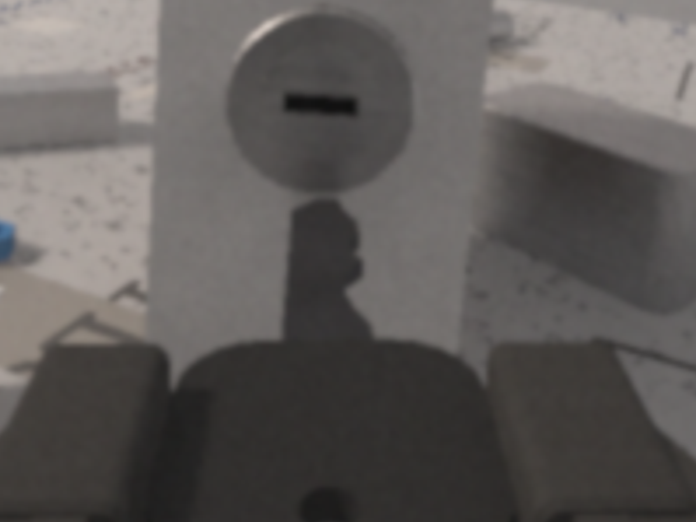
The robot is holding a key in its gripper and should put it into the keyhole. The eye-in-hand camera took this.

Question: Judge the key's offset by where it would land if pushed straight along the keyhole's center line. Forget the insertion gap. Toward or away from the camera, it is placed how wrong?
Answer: Too far away from the camera
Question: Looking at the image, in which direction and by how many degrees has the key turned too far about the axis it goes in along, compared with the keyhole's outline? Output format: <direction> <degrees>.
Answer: counterclockwise 5
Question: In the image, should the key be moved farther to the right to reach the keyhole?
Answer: No
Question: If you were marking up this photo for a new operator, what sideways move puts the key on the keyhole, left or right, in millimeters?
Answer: Left, 0.7 mm
